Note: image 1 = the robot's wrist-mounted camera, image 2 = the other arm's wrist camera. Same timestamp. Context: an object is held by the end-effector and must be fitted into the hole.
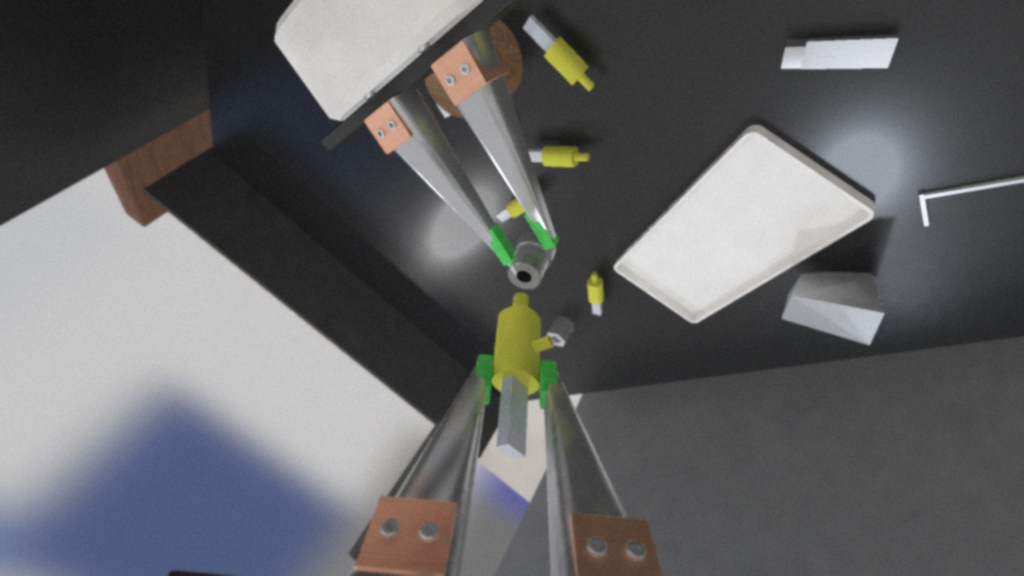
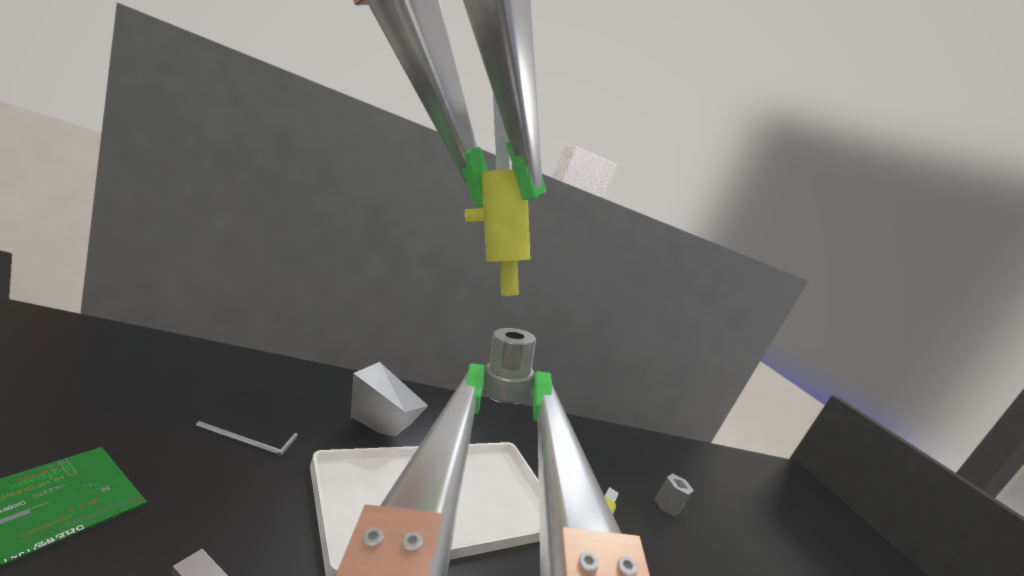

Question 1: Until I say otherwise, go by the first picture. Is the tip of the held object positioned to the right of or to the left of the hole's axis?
right

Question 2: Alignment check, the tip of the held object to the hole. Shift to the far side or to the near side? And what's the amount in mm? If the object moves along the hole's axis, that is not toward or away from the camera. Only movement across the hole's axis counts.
far side, 3 mm

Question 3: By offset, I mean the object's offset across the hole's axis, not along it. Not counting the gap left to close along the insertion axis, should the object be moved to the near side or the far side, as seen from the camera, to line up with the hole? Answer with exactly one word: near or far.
far
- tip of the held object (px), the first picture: (521,297)
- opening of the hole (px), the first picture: (523,276)
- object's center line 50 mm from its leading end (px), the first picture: (514,397)
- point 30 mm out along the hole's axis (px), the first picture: (504,322)
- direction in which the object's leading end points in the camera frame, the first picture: [0.06, -0.71, 0.70]
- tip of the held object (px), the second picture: (510,294)
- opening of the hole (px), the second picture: (514,335)
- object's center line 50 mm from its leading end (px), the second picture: (503,157)
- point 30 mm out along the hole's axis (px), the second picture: (525,258)
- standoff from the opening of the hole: 16 mm
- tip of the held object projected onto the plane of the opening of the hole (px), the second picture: (504,334)
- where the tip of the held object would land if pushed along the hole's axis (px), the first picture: (530,274)
